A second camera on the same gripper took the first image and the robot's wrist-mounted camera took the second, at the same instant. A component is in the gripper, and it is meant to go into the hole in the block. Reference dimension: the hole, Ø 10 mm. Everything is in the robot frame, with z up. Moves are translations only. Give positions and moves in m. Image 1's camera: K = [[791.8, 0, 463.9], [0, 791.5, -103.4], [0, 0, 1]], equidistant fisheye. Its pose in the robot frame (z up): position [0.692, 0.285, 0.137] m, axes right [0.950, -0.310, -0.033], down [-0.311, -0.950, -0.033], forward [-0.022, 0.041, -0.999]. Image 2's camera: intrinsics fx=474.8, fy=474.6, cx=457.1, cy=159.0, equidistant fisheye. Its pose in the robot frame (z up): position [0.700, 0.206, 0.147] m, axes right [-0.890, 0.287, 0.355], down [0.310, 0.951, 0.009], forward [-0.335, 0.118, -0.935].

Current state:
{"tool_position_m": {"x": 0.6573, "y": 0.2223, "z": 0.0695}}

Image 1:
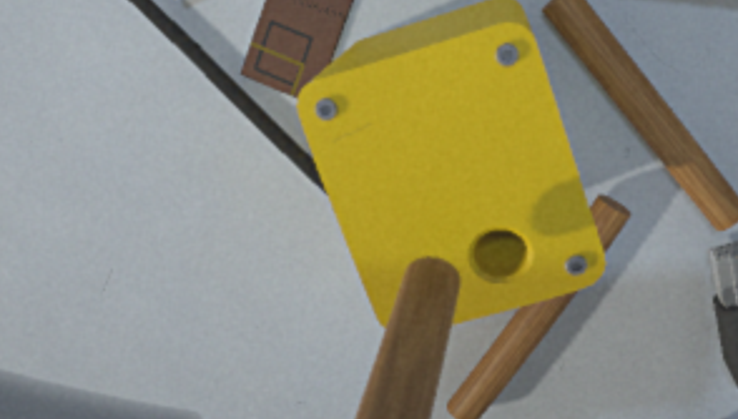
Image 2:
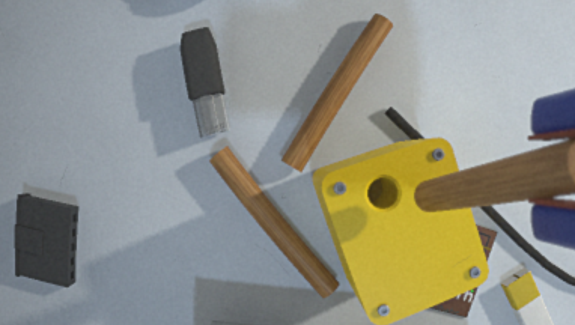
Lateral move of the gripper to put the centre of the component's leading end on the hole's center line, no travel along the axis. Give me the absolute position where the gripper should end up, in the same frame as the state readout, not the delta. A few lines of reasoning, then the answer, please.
Now at {"x": 0.6573, "y": 0.2223, "z": 0.0695}
Move by {"x": 0.0109, "y": -0.0038, "z": 0.0000}
x: 0.6573 + 0.0109 = 0.6682
y: 0.2223 - 0.0038 = 0.2185
z: 0.0695 + 0.0000 = 0.0695
Answer: {"x": 0.6682, "y": 0.2185, "z": 0.0695}
